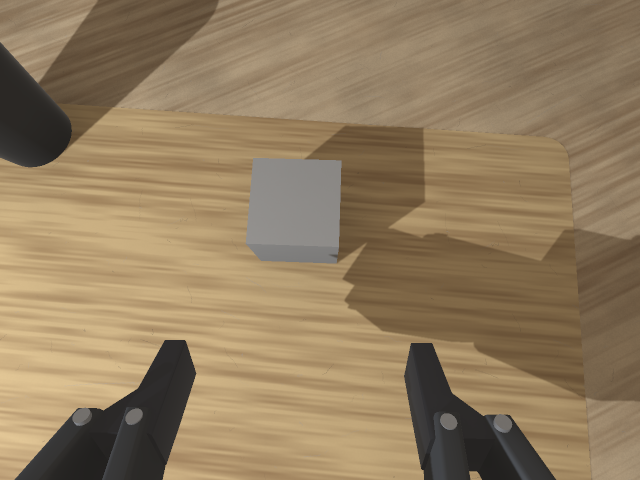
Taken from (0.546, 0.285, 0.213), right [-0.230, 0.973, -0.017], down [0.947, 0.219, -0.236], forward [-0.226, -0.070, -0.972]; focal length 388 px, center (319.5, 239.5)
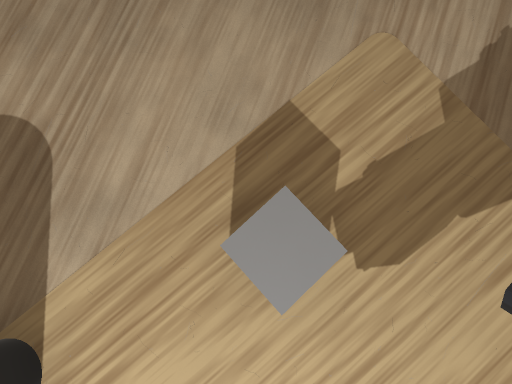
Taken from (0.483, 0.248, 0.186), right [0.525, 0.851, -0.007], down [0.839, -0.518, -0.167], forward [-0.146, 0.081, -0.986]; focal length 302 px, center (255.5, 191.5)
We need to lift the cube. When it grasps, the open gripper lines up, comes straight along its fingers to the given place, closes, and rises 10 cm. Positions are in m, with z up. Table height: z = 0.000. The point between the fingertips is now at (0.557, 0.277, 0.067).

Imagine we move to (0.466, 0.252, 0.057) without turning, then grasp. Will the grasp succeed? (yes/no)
no

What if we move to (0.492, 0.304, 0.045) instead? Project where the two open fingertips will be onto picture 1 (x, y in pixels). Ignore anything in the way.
(308, 222) and (483, 223)

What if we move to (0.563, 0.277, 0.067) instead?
(186, 373) and (404, 376)

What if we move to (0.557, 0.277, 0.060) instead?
(198, 356) and (403, 359)

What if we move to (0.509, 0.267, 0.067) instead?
(203, 227) and (402, 228)
